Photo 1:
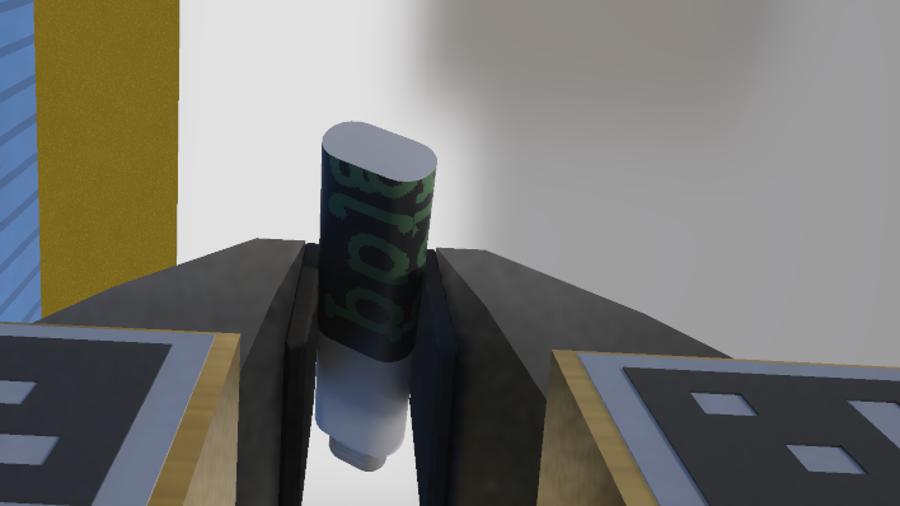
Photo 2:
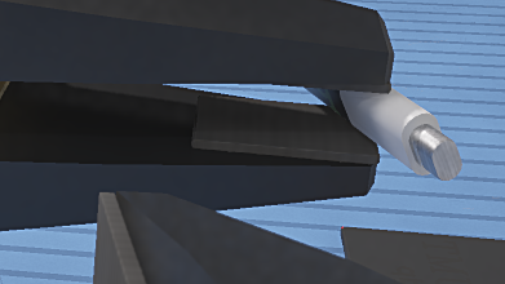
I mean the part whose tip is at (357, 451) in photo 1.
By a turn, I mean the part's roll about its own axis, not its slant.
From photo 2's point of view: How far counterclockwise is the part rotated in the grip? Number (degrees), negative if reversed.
28

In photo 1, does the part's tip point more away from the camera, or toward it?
Away

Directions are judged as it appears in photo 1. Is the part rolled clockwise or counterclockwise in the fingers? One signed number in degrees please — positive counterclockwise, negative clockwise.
-28

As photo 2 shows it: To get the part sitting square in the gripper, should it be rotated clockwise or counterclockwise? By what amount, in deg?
28° clockwise
